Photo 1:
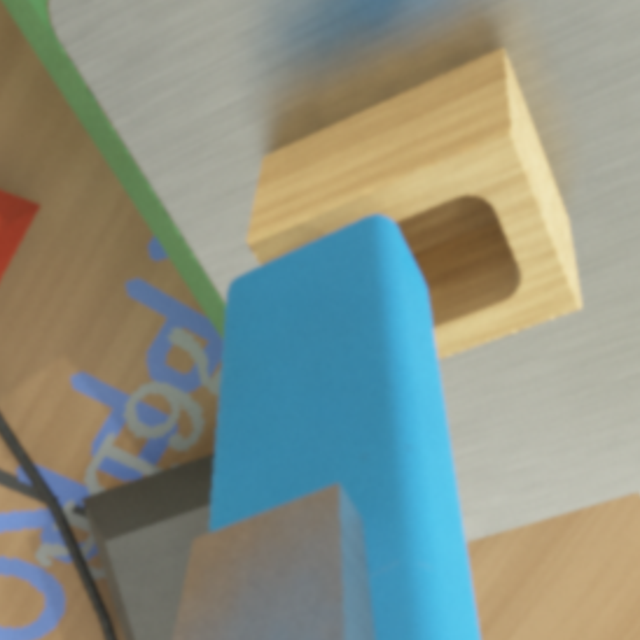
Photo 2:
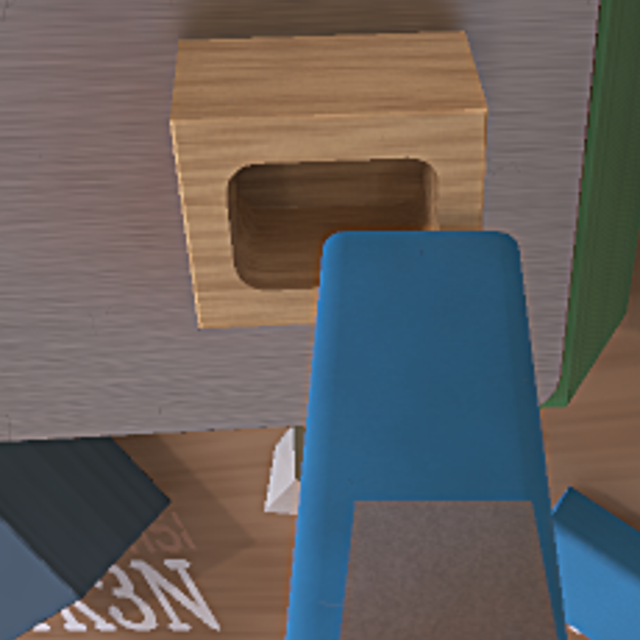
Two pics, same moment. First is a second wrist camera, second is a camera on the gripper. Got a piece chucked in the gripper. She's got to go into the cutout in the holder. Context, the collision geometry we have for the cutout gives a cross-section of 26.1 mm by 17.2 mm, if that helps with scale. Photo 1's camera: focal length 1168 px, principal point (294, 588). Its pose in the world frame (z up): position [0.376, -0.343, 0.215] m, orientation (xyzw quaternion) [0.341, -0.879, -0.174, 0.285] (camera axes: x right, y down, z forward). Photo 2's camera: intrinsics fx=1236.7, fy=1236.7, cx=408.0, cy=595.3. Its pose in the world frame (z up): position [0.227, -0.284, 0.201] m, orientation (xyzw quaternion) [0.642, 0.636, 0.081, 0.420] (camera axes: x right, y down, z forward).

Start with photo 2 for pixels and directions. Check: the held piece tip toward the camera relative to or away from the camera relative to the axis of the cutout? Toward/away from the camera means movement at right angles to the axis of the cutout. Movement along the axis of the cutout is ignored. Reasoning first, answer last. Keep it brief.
Photo 2: tip at (420, 287), cutout at (335, 226)
Photo 1: tip at (327, 293), cutout at (415, 276)
Let g be the gap along the axis, d the offset away from photo 2's camera, and s the offset to the right in photo 2
s ≈ 9.6 mm
In photo 2 it looks 8.0 mm out along the axis: 0.48 g + 0.88 d - 0.05 s = 8.0
In photo 1 it looks 2.0 mm out along the axis: 0.53 g - 0.74 d + 0.41 s = 2.0
Solving: g = 5.6 mm, d = 6.6 mm
Answer: Away
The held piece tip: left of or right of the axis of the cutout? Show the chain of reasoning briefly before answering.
Tip at (420, 287), cutout at (335, 226)
Gap along the axis ≈ 5.6 mm
Pushed straight in, it lands at (416, 263)
Its miss has a component of 75.9 px right
Scale that way ≈ 7.92 px/mm
Offset = 75.9 / 7.92 = 9.6 mm
Answer: Right
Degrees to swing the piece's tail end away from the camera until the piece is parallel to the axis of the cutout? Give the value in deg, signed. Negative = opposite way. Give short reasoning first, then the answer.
If it were straight, the piece would be seen about 32° from end-on
It's seen about 31° from end-on
Its tail end leans 32 - 31 = 1° toward the camera, so its tip points away from the camera
Answer: 1
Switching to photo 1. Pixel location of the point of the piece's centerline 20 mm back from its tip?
(330, 381)
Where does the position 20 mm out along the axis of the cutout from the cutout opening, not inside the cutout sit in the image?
(414, 365)
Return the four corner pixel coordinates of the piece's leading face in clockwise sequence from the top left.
(218, 285), (387, 206), (434, 302), (273, 371)
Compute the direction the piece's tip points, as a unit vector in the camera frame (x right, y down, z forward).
[0.00, -0.71, 0.71]
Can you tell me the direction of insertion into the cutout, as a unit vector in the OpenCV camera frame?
[0.08, -0.73, 0.68]
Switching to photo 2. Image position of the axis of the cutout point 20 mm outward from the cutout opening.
(343, 314)
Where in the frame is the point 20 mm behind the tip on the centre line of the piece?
(422, 380)
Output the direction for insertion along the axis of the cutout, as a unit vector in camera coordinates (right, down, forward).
[-0.09, -0.71, 0.70]
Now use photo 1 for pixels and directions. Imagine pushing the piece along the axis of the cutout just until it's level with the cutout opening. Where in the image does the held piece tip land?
(329, 270)
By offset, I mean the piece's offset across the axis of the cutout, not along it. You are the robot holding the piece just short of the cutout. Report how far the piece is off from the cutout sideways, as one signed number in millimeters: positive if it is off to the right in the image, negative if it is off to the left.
-11.7 mm
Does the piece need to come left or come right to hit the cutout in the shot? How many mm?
Right, 11.7 mm
